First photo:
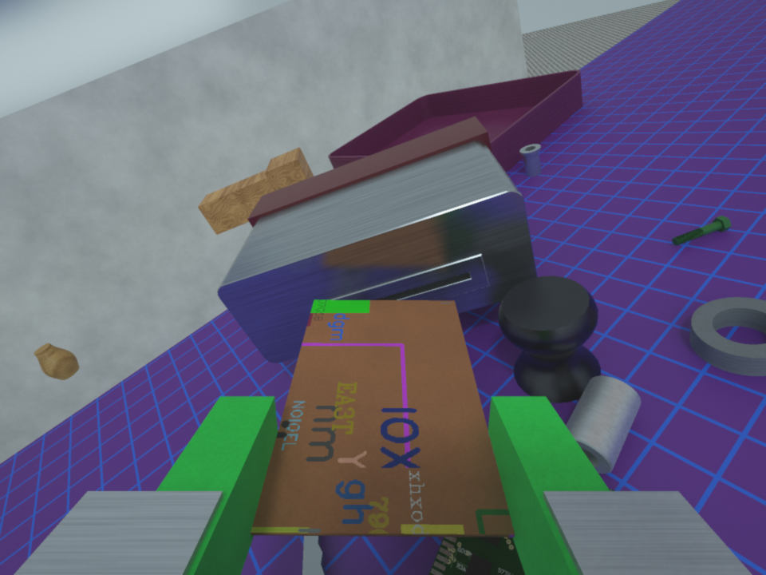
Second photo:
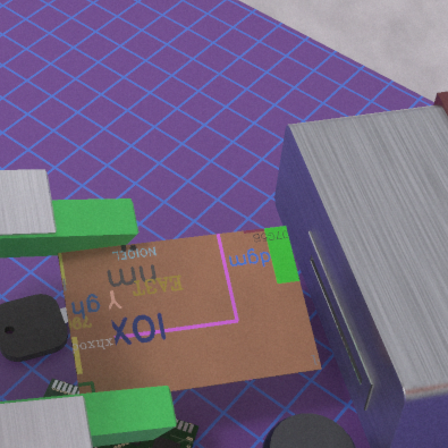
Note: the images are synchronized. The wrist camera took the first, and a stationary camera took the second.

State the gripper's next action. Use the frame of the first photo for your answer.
Tilt the gripped card's back end 3° away from the viewer, pivoting on its leading end. Turn it 20° anticlockwise, as seen from its back end. Shift the gripped card 7.8 mm to the right and 5.8 mm away from the viewer. Then push it straight in.
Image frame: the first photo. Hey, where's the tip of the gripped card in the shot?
(384, 300)
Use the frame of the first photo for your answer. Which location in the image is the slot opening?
(403, 295)
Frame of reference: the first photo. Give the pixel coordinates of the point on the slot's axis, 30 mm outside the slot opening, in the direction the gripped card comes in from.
(407, 345)
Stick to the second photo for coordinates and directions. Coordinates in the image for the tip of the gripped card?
(303, 295)
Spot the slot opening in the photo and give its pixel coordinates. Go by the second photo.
(334, 316)
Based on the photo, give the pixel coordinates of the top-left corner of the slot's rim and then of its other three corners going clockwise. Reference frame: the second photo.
(311, 254), (362, 379), (360, 384), (310, 260)
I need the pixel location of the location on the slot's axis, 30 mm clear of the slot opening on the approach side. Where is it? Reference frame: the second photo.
(255, 329)
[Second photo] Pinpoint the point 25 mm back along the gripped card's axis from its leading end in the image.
(237, 304)
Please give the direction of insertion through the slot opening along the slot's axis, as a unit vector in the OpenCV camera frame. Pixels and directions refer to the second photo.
[0.98, -0.12, 0.17]
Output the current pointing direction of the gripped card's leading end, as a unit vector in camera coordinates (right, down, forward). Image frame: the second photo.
[0.97, -0.09, 0.22]
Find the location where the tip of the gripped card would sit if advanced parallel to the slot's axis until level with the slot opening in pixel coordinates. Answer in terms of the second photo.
(332, 291)
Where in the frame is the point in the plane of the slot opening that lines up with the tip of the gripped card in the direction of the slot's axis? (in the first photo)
(384, 284)
